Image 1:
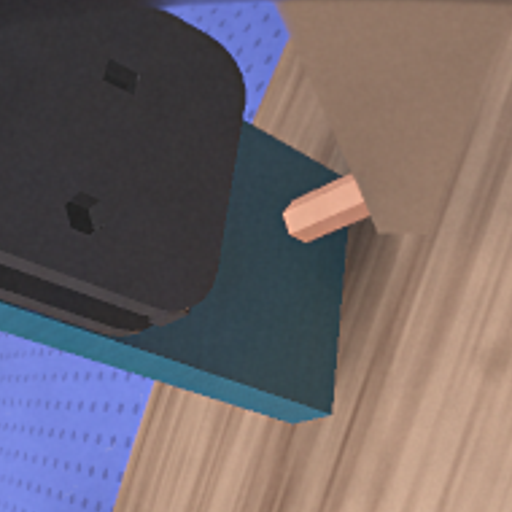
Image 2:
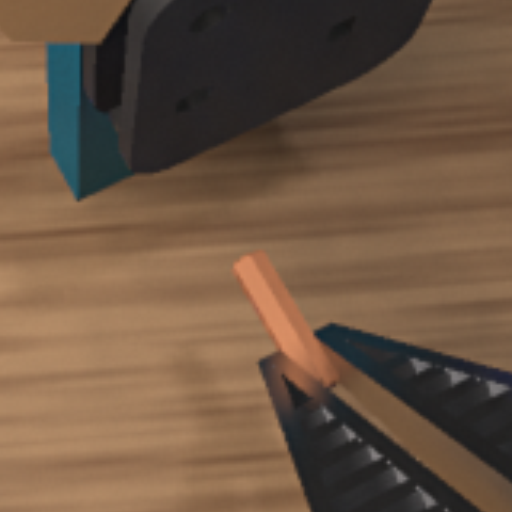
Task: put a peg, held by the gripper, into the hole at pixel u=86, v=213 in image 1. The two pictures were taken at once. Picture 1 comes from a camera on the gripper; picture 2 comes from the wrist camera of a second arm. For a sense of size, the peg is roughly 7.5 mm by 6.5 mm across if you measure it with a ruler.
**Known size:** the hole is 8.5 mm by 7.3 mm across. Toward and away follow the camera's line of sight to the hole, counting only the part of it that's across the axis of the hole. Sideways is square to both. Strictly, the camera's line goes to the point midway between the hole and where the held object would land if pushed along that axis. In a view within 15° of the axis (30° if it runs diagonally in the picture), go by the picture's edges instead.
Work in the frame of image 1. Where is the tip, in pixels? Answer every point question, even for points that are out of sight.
(297, 222)
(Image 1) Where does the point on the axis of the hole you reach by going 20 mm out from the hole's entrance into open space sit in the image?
(146, 169)
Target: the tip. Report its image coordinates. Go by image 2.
(246, 258)
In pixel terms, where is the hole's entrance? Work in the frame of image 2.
(193, 100)
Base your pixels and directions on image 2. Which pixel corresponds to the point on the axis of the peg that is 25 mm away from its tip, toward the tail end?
(312, 371)
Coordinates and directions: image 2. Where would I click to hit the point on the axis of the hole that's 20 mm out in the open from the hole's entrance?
(249, 193)
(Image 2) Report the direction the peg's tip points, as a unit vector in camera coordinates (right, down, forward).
[-0.46, -0.84, 0.27]
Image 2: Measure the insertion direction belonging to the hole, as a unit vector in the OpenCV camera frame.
[-0.46, -0.84, 0.29]
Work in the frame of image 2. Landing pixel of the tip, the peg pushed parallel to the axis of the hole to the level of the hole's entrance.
(187, 159)
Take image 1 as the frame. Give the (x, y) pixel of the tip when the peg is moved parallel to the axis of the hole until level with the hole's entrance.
(216, 262)
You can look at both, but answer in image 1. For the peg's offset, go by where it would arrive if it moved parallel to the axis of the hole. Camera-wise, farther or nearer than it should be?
Farther
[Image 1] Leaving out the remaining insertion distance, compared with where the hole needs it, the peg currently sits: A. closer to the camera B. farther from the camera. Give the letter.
B
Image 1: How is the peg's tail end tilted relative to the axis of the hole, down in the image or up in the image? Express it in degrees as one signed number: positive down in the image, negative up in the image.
1
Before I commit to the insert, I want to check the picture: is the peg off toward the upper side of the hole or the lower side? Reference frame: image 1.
It's off toward the lower side in the picture.
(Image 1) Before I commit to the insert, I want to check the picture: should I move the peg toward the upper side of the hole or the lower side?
Move it toward the upper side in the picture.
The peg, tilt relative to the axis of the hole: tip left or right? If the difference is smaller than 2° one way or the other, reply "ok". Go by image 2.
ok
